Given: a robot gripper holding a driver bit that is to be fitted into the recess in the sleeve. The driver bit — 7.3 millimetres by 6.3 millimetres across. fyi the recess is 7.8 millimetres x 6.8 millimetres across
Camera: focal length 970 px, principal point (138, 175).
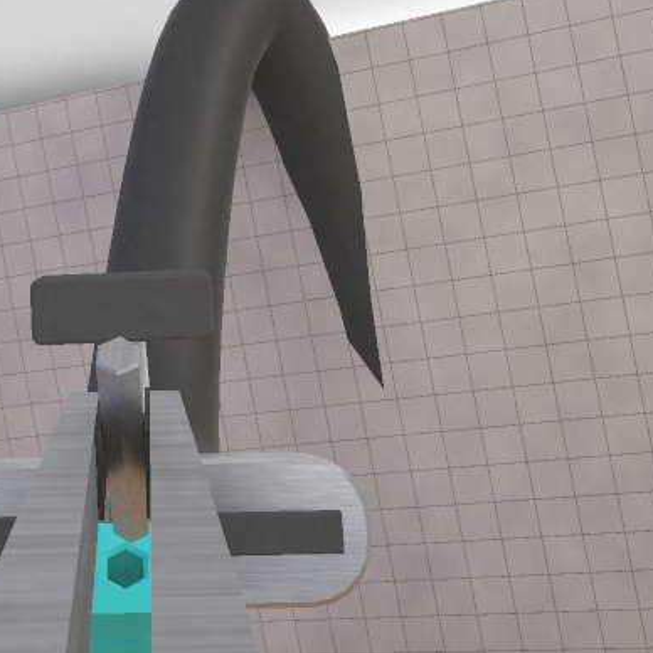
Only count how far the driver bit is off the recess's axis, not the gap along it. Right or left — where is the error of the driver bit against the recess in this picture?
Right
